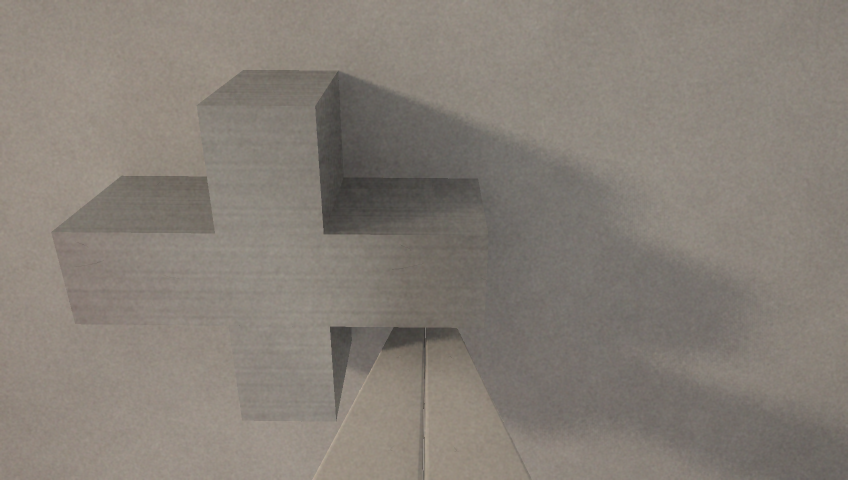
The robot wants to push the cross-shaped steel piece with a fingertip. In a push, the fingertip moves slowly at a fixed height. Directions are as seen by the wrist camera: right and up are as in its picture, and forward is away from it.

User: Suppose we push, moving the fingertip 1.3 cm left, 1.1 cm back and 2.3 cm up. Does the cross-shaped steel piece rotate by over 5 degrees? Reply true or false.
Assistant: true
